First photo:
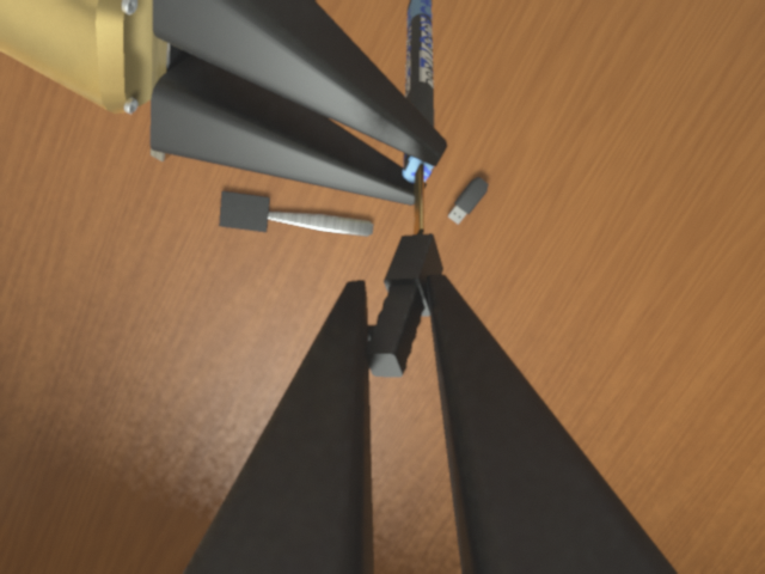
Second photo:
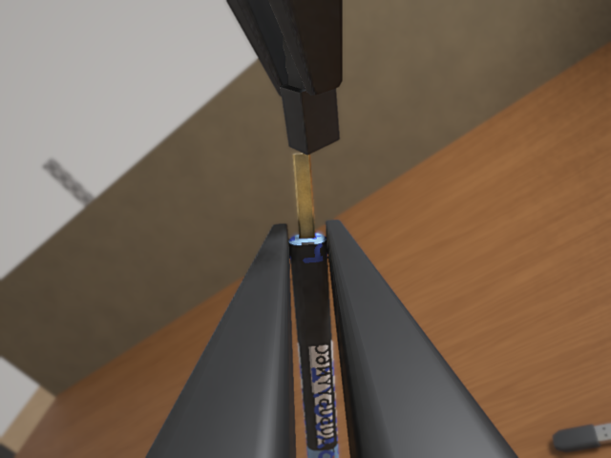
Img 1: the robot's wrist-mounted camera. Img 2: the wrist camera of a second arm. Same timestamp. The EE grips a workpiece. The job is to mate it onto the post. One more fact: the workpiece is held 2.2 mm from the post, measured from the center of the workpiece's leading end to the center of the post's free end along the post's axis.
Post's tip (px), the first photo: [419, 235]
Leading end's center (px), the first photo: [422, 252]
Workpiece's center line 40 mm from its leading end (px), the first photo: [386, 355]
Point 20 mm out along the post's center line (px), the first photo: [418, 290]
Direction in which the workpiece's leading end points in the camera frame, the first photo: [0.27, -0.67, 0.69]
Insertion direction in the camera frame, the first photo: [0.04, -0.79, 0.61]
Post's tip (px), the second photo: [301, 153]
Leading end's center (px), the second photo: [314, 143]
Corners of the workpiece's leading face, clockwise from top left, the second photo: [287, 147], [320, 132], [341, 140], [307, 156]
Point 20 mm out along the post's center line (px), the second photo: [296, 86]
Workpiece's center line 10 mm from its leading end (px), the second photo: [311, 113]
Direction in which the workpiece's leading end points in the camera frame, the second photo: [0.11, 0.81, 0.58]
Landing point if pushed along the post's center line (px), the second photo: [314, 150]
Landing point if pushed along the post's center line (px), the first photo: [422, 246]
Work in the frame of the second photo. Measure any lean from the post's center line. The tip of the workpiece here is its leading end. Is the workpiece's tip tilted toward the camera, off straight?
No.
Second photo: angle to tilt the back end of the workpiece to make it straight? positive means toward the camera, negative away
-15°
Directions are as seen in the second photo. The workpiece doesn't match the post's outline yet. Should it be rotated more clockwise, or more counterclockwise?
It should be rotated more clockwise.
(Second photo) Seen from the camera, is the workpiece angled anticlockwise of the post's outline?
Yes
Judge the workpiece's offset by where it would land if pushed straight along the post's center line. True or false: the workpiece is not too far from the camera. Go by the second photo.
False
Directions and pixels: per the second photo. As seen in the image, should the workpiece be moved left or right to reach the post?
Left
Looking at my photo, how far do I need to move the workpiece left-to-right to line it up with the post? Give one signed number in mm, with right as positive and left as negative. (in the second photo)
-4.3 mm
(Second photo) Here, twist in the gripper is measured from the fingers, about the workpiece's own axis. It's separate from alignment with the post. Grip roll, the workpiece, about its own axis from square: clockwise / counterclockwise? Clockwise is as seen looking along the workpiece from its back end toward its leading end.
Counterclockwise
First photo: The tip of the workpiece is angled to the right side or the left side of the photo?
It is angled to the right side.
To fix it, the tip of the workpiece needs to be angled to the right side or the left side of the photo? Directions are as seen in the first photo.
It needs to be angled to the left side.
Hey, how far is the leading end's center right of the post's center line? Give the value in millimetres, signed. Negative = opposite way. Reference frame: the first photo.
1.1
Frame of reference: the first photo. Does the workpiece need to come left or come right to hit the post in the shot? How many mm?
Left, 1.1 mm
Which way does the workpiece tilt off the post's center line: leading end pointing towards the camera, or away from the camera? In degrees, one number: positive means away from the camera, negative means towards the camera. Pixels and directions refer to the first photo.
9
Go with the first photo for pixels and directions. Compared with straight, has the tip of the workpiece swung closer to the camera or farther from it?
farther
